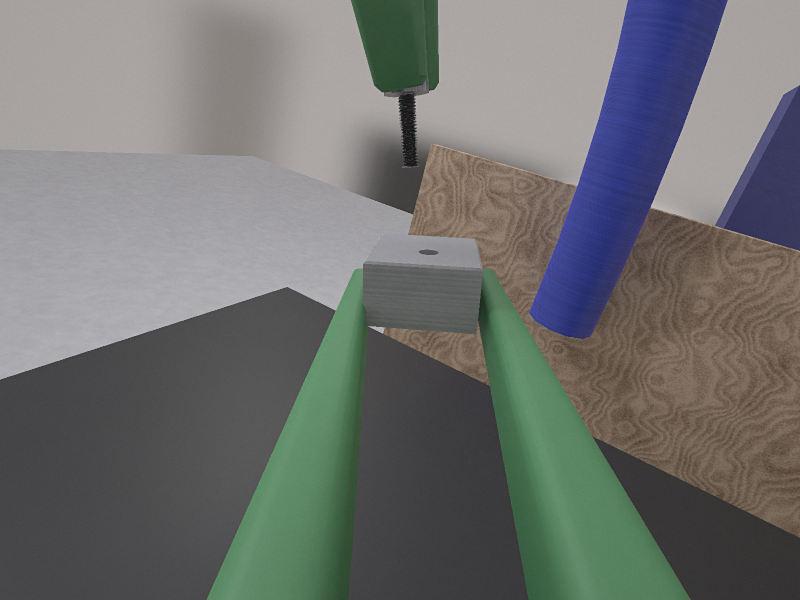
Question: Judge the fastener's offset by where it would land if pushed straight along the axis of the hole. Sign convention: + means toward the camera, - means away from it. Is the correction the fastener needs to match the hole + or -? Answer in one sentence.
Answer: The correction is -.
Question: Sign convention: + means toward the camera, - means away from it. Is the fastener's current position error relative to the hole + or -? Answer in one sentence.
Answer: The error is +.
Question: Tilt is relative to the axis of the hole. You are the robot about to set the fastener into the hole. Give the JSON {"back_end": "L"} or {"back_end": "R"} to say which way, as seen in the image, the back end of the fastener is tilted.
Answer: {"back_end": "L"}
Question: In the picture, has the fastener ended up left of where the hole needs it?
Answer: Yes
